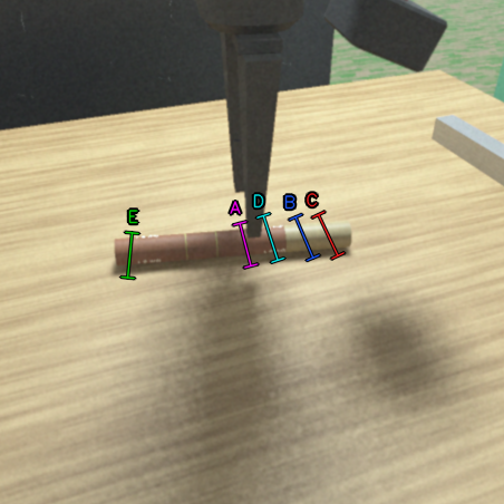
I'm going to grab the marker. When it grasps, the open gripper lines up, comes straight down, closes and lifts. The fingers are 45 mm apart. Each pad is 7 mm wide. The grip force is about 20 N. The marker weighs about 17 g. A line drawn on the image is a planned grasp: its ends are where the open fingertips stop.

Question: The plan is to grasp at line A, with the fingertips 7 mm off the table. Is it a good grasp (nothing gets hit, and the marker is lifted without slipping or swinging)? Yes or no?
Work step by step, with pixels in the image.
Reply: Open fingertips: (239, 223) and (250, 265)
Way in: clear.
The fingers overlap it by 10 mm from their tips.
Width at the pads: 15 mm
Once gripped, the pads press on it head-on.
Weight: about 17 g
Center of mass: (235, 242), 6 mm horizontally from the middle of where it's gripped
The pads can hold that.
Answer: Yes
